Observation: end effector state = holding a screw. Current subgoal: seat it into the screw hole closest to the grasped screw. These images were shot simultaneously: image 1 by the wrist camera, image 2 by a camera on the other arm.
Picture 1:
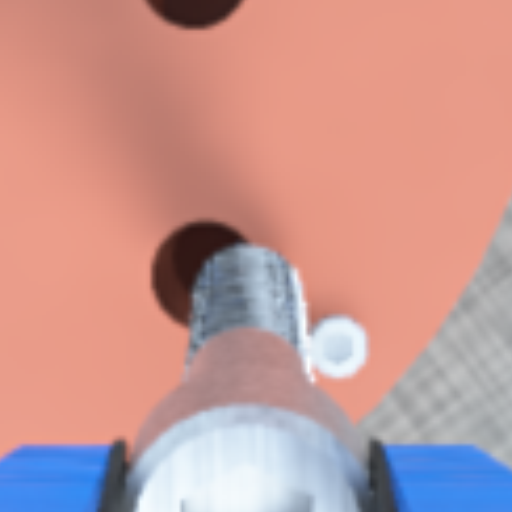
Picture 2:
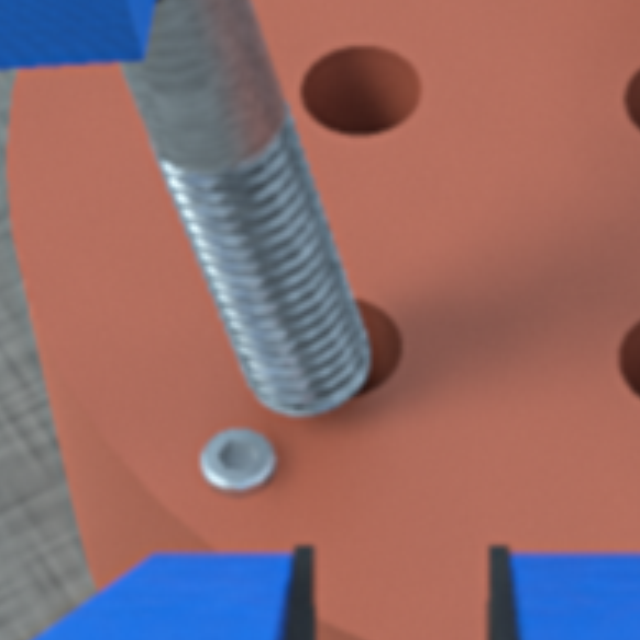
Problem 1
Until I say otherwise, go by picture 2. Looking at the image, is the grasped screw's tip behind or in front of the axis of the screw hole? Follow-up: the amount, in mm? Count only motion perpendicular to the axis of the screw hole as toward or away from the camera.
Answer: In front, 4.3 mm

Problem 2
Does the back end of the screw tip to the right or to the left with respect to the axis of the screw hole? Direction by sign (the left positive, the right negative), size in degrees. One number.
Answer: +10

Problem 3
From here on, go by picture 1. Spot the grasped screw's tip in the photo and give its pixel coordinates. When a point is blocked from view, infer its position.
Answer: [247, 296]

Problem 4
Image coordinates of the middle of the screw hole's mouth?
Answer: [205, 276]

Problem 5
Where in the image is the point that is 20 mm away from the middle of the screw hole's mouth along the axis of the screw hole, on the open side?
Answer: [197, 289]

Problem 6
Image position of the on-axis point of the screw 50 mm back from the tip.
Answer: [247, 443]

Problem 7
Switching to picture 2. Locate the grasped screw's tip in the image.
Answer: [310, 367]

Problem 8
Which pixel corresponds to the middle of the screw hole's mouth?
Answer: [337, 347]

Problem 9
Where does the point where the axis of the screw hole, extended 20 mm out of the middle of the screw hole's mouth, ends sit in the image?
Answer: [328, 210]

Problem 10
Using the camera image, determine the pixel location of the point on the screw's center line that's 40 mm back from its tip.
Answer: [201, 76]

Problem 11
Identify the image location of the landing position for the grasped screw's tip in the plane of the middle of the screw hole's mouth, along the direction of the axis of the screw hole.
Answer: [311, 385]

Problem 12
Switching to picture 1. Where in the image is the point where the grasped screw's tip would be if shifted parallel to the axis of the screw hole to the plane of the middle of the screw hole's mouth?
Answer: [248, 294]

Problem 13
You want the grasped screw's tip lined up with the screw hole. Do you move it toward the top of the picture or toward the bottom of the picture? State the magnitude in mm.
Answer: Up, 2.0 mm

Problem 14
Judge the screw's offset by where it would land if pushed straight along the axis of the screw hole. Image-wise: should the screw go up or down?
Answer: Up
